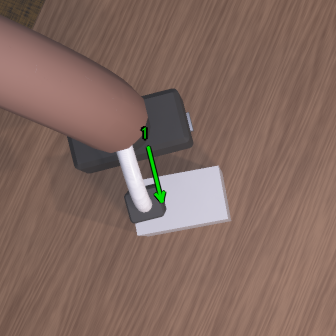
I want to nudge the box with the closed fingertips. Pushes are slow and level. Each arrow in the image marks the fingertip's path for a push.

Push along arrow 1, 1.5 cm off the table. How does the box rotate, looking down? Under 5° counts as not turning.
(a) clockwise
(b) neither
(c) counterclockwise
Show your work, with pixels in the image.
The push goes from [148, 147] to [161, 201].
In the image, it goes mostly down.
The center of mass is at [182, 202].
The push's line passes left of the center of mass.
Pushing down, left of the center of mass, turns it counterclockwise.
Answer: c
